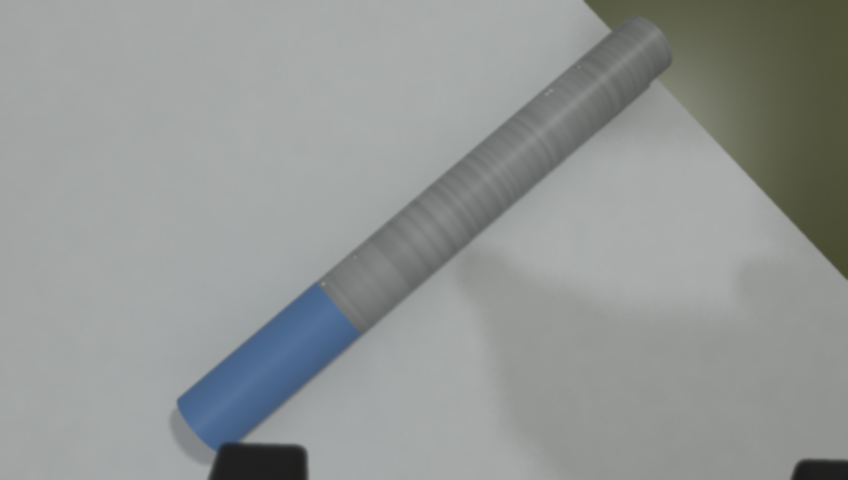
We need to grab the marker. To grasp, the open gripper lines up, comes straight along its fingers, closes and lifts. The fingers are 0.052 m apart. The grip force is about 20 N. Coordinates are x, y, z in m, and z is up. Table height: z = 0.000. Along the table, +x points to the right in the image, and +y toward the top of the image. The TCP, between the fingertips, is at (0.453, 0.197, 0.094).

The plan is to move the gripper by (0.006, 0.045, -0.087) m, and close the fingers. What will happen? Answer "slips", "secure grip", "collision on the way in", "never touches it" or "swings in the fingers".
collision on the way in
